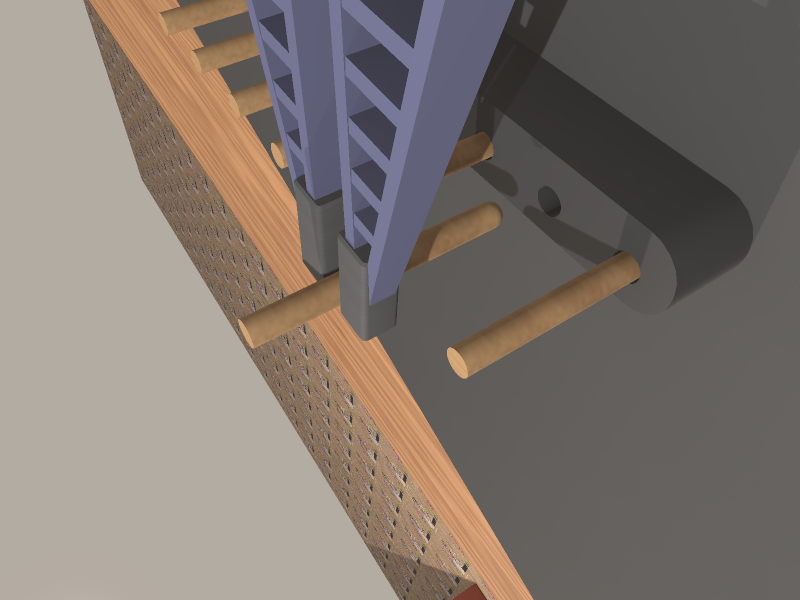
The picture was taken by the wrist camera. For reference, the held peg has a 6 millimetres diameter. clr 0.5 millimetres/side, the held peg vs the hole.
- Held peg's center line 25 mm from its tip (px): (400, 258)

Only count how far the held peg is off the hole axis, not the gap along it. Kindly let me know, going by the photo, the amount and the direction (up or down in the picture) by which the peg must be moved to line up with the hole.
Down, 3 mm

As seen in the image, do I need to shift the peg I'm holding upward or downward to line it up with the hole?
downward

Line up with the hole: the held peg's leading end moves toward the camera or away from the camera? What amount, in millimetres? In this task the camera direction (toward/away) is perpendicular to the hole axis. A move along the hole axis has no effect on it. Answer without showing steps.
5 mm toward

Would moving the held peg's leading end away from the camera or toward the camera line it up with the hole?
Toward
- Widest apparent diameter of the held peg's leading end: 13 px
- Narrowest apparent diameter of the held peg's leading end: 7 px
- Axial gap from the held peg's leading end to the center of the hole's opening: 9 mm
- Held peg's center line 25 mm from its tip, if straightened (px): (400, 258)
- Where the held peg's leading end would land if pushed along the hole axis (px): (530, 195)
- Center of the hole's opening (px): (549, 201)
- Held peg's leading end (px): (499, 210)
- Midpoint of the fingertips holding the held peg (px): (348, 292)
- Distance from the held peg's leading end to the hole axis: 6 mm
